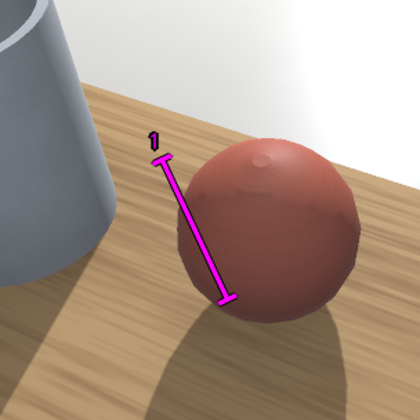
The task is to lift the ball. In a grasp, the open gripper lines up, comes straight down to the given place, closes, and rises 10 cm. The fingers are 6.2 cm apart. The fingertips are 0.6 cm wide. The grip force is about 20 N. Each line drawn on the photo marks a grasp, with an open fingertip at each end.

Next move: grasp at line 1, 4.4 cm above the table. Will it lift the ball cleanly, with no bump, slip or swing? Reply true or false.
false
